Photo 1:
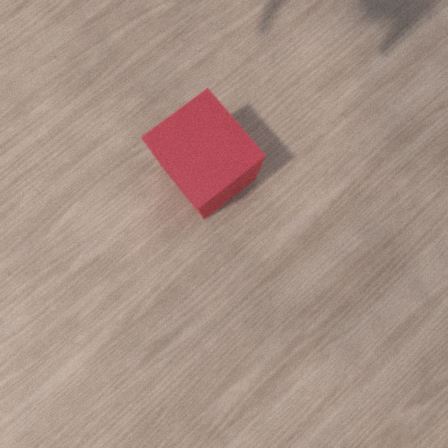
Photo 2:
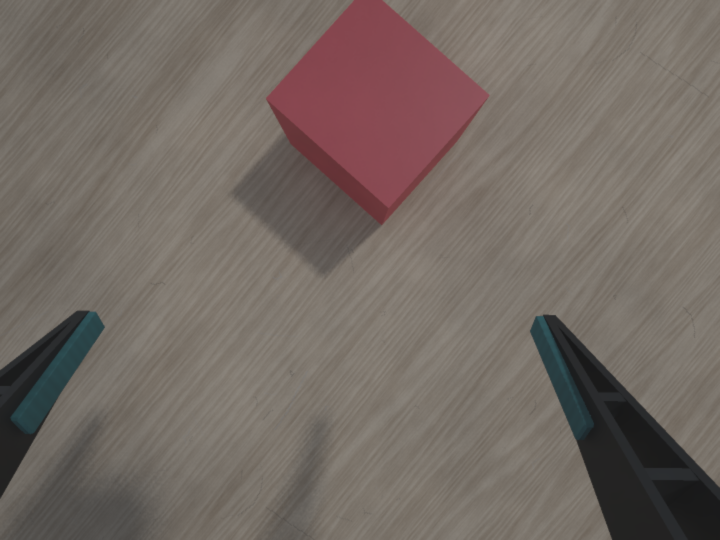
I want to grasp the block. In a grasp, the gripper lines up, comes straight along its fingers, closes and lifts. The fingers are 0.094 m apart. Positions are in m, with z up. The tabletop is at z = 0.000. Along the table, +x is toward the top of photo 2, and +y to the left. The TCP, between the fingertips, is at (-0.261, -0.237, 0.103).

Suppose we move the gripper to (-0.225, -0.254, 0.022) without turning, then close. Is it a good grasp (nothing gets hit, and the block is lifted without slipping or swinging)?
No

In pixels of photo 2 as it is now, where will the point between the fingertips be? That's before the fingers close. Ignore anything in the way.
(380, 212)
